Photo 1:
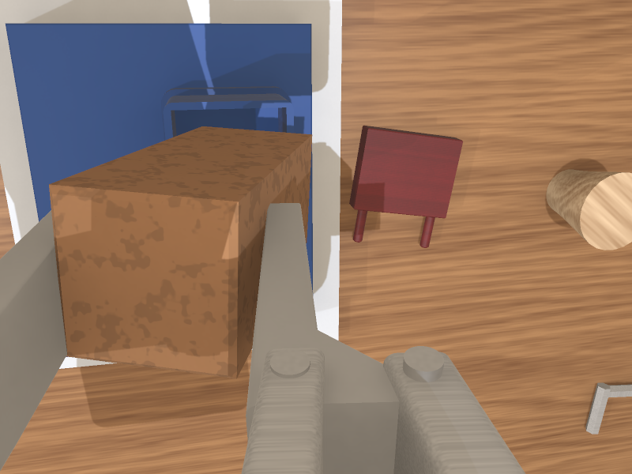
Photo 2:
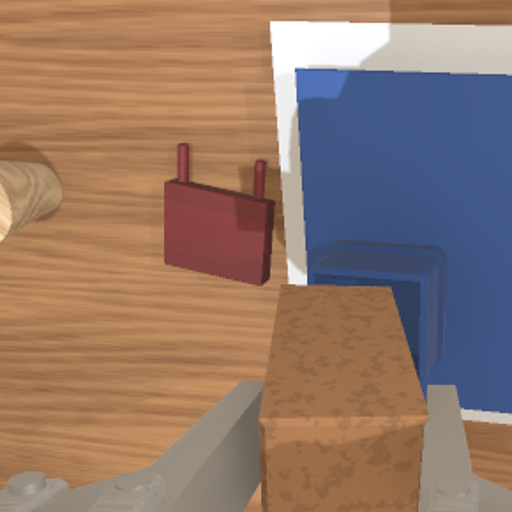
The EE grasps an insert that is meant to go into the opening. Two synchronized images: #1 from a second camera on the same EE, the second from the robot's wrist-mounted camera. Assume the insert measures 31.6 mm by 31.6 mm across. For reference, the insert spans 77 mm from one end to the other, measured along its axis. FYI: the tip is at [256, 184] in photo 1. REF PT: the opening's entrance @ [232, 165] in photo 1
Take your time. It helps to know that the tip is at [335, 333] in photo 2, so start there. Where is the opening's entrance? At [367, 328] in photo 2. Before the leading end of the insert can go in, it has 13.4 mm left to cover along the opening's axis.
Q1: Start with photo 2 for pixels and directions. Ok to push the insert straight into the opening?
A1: Not yet. Swing the insert's rear end 19° left, pivoting on its tip. Turn it 3° counterclockwise, as seen from its rear end. Move the insert 6.0 mm right and 3.2 mm toward the bottom of the picture. Then push it straight in.

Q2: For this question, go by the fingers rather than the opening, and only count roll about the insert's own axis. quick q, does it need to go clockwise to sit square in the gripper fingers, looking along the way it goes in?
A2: no
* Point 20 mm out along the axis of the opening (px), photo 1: [236, 180]
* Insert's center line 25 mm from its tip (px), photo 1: [232, 206]
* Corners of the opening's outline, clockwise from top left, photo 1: [170, 110], [286, 107], [288, 215], [180, 221]
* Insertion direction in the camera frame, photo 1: [-0.19, -0.32, 0.93]
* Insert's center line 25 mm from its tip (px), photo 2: [337, 370]
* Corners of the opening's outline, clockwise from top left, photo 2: [313, 273], [420, 281], [418, 381], [319, 371]
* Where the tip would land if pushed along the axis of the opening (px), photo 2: [348, 318]
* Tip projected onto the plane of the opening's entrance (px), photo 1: [252, 174]

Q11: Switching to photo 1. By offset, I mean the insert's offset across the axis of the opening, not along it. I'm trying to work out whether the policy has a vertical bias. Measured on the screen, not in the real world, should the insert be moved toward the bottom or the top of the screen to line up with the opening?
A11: Top

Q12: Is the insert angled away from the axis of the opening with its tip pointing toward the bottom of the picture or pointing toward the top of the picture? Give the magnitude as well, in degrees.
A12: Down, 1°

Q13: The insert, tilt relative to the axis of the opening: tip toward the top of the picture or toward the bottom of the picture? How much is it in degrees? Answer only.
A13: Down, 1°
